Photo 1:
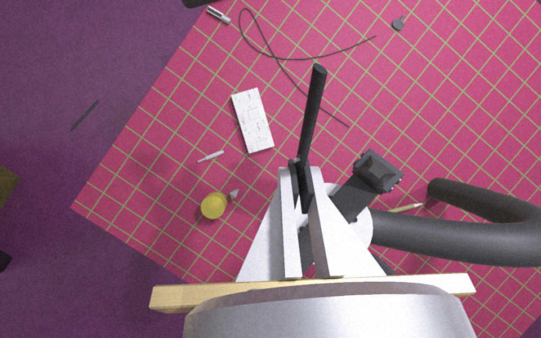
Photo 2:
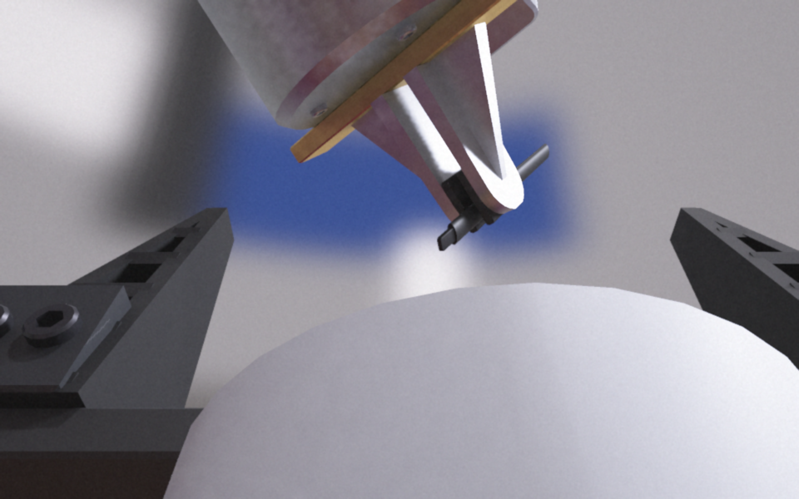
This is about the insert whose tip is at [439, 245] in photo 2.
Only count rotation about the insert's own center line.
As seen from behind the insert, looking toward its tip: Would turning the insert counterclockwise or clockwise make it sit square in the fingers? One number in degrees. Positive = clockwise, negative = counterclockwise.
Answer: 25
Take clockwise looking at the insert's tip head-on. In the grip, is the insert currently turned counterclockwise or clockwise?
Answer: Clockwise
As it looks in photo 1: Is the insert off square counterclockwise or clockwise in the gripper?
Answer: Counterclockwise
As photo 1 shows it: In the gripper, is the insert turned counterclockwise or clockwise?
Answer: Counterclockwise
